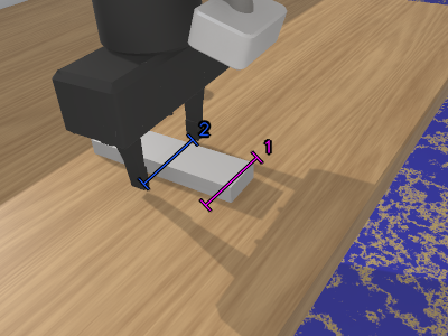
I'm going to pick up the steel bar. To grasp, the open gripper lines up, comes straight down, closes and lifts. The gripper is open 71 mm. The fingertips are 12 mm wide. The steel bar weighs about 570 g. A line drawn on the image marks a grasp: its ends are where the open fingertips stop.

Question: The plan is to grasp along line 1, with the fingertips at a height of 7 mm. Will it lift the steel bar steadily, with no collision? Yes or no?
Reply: No
